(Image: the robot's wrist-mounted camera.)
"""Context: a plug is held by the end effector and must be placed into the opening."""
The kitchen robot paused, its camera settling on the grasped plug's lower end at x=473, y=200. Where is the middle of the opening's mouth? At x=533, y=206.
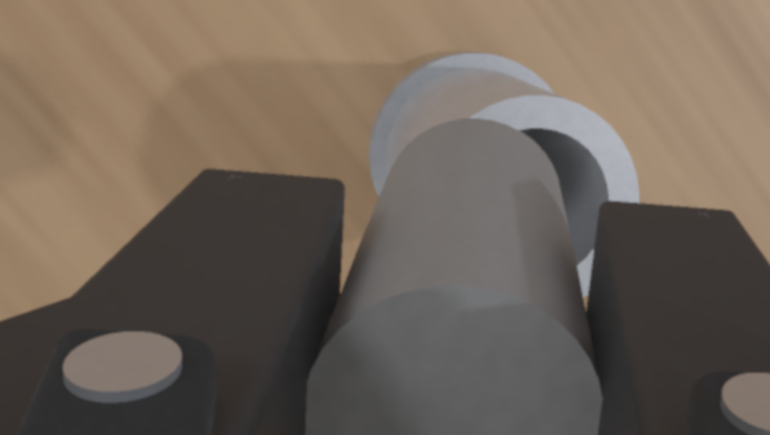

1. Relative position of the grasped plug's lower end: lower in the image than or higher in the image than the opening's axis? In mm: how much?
5 mm higher
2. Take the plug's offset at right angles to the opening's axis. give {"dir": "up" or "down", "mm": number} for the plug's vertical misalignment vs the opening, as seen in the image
{"dir": "up", "mm": 5}
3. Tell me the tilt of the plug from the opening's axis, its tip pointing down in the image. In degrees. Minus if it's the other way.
-12
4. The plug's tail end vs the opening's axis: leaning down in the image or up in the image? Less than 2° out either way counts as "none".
down
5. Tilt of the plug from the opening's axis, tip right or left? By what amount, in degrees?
13° right
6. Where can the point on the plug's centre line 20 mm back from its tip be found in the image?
x=463, y=316
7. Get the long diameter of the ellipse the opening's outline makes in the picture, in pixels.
159
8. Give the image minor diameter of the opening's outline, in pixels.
149
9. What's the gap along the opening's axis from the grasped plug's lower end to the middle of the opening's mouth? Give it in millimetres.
19 mm
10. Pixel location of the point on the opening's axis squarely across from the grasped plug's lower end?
x=584, y=249
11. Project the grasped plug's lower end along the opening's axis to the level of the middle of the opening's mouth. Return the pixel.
x=439, y=164
